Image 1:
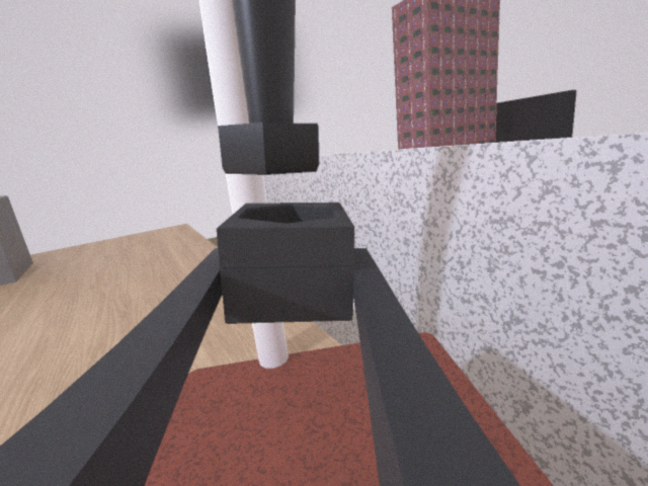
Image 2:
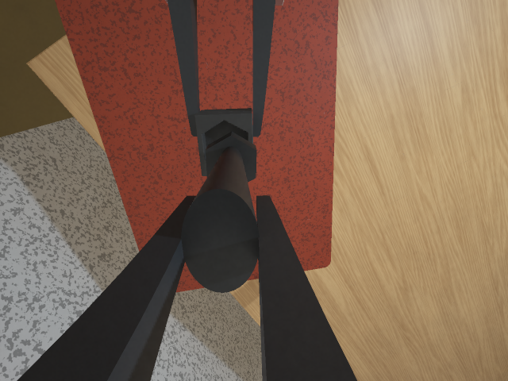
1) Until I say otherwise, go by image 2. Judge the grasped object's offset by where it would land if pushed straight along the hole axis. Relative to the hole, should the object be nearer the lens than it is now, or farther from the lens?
Nearer

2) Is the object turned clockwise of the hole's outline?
Yes.

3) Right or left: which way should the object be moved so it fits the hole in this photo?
left

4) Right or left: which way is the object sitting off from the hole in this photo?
right
